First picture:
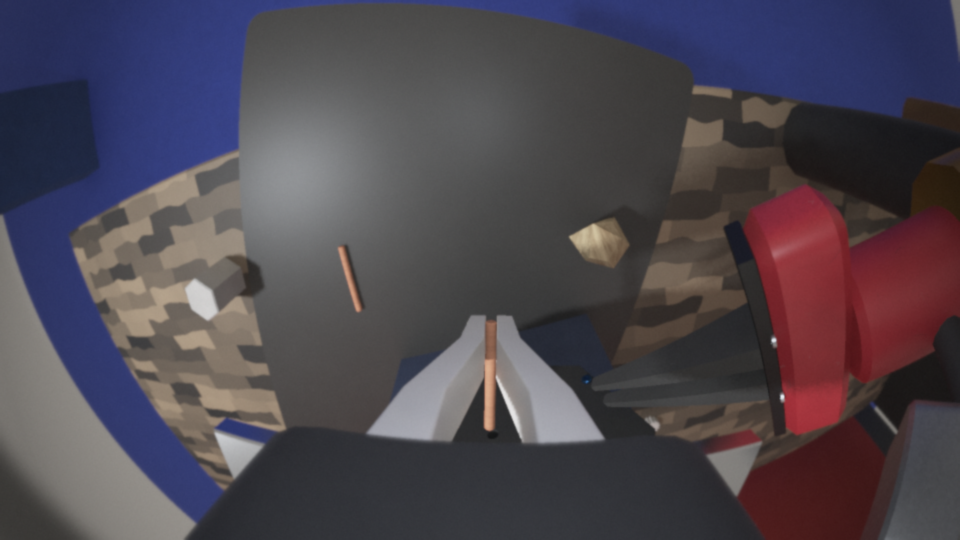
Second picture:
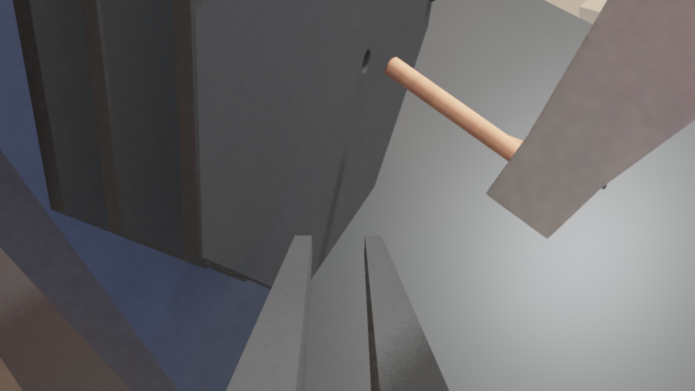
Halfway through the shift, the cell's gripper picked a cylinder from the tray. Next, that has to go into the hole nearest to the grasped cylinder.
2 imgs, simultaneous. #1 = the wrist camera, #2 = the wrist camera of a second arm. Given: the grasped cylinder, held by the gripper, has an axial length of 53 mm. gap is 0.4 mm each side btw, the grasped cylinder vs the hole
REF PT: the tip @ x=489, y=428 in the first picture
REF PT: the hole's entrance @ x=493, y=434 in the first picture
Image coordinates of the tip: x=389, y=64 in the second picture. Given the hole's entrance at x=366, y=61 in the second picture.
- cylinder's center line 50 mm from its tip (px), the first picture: x=491, y=329
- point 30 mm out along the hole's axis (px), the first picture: x=474, y=393
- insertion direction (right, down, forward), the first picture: [0.28, 0.87, 0.40]
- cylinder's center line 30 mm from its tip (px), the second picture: x=492, y=137
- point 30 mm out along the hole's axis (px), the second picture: x=488, y=89
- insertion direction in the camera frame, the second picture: [-0.93, -0.27, 0.25]
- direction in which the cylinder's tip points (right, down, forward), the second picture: [-0.78, -0.60, 0.19]
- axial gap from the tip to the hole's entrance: 5.9 mm
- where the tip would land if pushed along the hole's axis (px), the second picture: x=366, y=59
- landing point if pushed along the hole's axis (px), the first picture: x=493, y=435

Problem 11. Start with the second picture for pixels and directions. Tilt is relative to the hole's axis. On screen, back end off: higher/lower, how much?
Lower, 21°

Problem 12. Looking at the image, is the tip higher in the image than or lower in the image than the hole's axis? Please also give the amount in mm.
higher, 0.5 mm

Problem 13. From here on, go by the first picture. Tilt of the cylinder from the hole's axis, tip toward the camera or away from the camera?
toward

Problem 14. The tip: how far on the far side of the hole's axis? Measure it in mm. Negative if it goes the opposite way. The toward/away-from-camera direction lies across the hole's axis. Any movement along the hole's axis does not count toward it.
-0.6
